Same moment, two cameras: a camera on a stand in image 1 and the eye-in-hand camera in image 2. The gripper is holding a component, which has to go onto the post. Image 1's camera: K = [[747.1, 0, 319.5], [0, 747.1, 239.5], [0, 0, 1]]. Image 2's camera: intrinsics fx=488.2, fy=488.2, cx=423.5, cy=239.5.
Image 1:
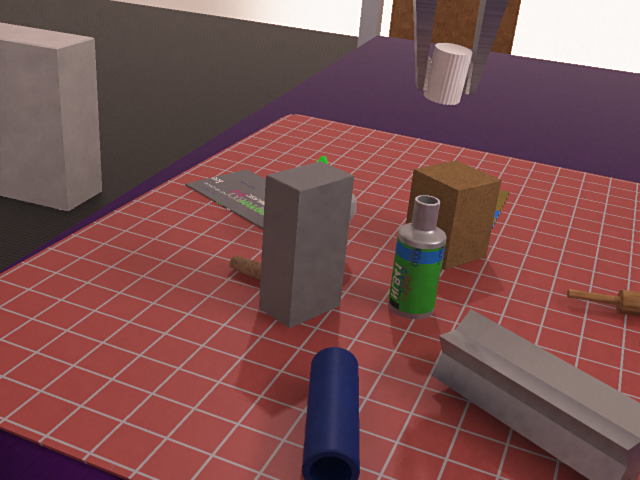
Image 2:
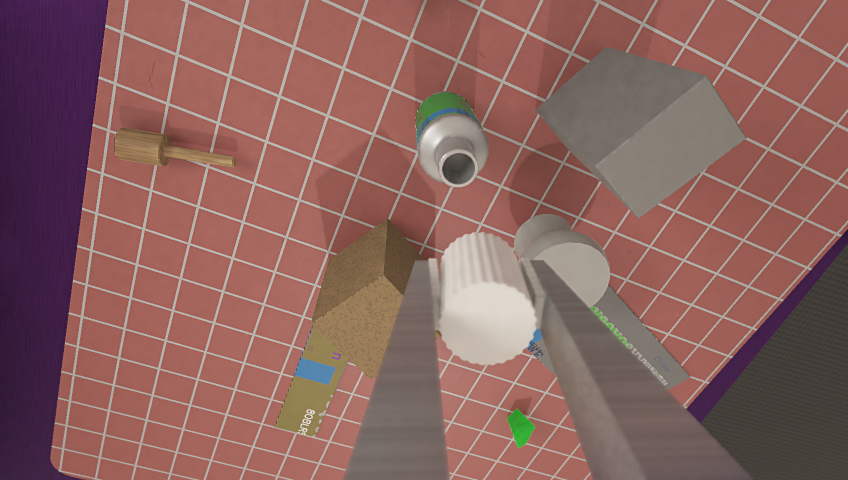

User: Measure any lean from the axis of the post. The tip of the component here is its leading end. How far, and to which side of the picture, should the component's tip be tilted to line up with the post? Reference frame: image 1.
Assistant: 5° to the right
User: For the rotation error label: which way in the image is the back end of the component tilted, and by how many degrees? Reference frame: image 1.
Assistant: Right, 5°
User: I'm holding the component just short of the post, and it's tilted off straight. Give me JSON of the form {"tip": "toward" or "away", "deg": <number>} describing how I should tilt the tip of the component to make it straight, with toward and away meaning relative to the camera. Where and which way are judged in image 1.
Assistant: {"tip": "toward", "deg": 4}
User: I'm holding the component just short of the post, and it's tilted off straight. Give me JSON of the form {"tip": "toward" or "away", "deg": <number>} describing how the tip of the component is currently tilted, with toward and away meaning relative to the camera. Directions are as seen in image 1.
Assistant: {"tip": "away", "deg": 4}
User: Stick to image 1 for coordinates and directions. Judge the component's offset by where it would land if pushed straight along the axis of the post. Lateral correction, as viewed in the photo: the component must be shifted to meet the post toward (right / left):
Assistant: Right
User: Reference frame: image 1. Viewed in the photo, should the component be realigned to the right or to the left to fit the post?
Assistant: Right
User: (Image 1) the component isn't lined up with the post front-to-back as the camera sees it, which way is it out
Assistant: back, away from the camera
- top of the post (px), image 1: (427, 200)
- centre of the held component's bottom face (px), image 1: (441, 97)
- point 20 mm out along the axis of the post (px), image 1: (432, 170)
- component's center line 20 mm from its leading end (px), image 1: (449, 65)
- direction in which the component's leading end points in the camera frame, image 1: [-0.15, 0.85, 0.51]
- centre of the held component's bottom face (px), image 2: (478, 268)
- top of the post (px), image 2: (458, 168)
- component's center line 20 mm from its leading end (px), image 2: (484, 302)
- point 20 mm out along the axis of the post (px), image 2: (464, 187)
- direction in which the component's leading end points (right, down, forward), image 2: [0.04, -0.38, 0.93]
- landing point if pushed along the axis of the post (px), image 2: (457, 187)
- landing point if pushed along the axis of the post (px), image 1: (426, 195)
